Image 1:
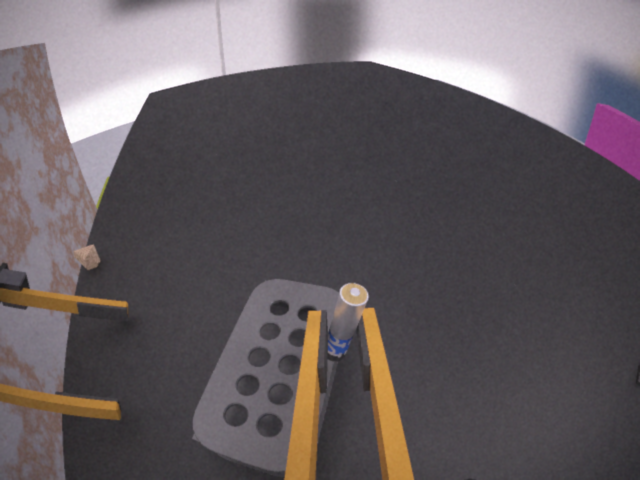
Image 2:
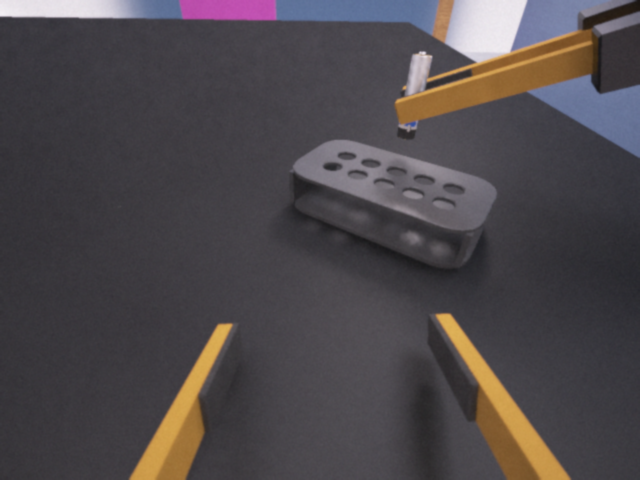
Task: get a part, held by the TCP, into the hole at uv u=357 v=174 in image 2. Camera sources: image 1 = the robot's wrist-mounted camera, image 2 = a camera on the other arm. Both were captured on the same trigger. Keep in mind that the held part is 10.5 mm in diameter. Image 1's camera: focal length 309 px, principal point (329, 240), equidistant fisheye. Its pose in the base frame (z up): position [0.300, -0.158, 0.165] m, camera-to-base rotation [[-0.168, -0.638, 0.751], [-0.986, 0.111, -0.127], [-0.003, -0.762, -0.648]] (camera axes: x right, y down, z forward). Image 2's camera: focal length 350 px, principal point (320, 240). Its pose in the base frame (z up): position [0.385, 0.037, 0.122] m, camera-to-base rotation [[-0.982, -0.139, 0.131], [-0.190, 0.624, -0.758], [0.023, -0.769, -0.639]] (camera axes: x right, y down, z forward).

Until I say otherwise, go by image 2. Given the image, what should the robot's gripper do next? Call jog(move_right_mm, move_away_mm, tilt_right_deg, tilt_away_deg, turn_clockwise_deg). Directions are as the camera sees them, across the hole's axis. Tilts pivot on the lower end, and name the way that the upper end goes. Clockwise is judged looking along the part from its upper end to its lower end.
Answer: jog(-24.1, -31.1, -2, -9, 0)

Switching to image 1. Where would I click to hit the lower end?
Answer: (334, 352)

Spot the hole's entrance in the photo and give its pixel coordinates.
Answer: (269, 330)

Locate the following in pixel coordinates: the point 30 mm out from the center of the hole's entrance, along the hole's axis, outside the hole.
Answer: (260, 295)

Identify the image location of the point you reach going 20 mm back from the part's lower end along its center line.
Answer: (342, 329)

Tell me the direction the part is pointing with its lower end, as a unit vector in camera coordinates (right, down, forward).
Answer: [-0.15, 0.75, 0.64]

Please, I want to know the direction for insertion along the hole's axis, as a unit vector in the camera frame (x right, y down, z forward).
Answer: [0.00, 0.76, 0.65]

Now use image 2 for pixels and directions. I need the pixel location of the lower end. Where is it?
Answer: (405, 137)

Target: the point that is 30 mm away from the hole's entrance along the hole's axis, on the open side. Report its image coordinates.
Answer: (363, 121)

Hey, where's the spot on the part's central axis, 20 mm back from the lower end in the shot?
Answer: (412, 102)

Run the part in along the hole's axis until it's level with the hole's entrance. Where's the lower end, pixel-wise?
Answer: (402, 154)

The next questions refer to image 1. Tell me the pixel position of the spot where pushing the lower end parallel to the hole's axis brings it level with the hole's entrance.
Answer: (334, 363)
